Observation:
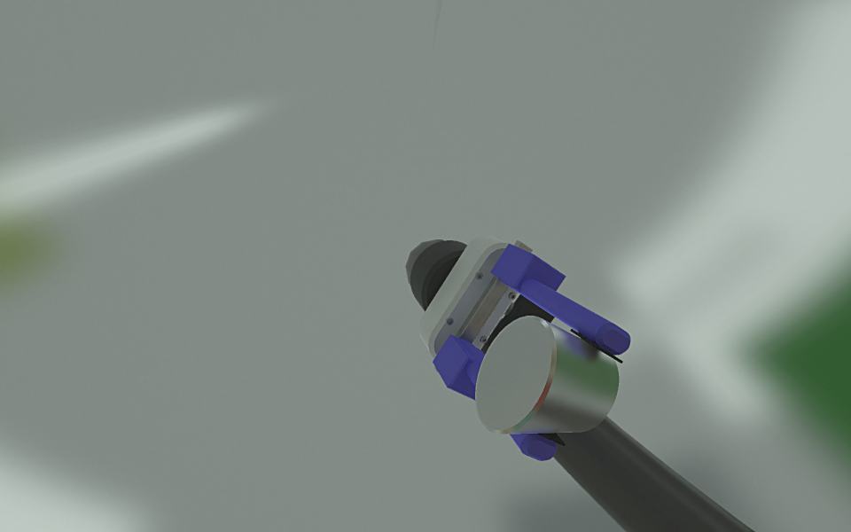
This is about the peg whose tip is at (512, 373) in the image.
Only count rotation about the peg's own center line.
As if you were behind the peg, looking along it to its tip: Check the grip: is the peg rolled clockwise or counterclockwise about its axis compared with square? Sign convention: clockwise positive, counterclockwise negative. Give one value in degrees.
+9
